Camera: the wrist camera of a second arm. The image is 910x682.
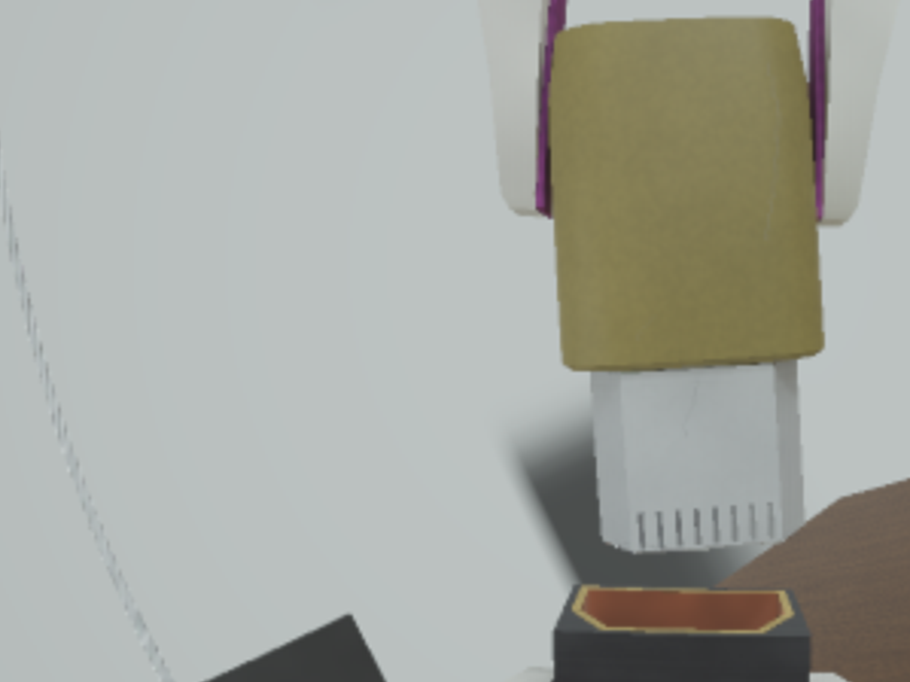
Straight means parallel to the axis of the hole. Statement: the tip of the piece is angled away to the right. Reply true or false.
true

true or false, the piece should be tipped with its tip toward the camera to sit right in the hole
true

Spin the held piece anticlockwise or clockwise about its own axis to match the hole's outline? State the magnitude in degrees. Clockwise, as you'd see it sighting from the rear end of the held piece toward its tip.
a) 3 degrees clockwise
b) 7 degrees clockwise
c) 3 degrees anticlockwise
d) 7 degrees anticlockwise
a

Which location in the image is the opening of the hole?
(682, 609)

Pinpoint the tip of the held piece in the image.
(703, 532)

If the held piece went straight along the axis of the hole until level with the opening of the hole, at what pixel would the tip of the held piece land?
(701, 614)
